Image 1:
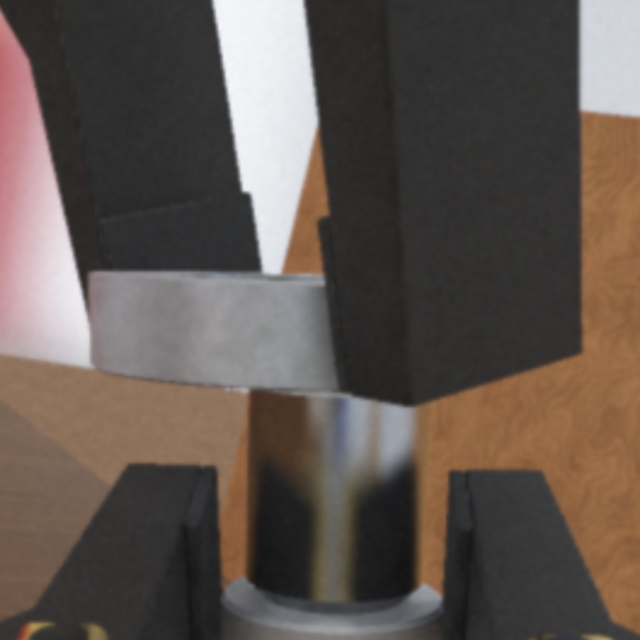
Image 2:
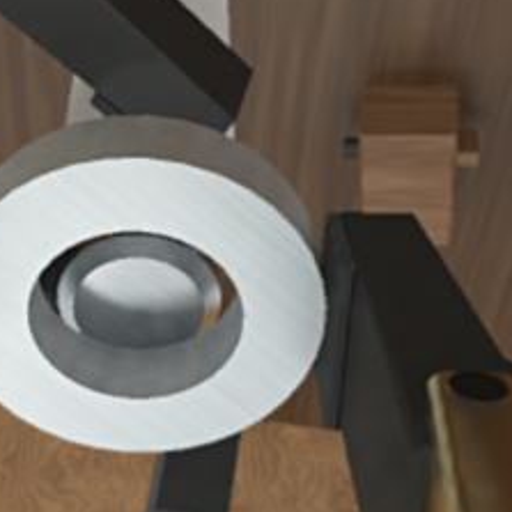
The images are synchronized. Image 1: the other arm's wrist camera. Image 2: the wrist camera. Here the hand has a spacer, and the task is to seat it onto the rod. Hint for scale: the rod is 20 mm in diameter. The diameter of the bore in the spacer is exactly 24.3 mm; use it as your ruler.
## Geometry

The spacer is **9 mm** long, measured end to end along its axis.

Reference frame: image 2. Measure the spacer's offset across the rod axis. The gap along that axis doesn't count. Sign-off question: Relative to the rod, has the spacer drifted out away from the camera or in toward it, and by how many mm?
In toward the camera, 6.2 mm

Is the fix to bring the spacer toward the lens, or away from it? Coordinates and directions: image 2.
Away from the lens, 6.2 mm.

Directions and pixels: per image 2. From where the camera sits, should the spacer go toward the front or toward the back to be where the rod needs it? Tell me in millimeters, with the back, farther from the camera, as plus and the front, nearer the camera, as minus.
+6.2 mm
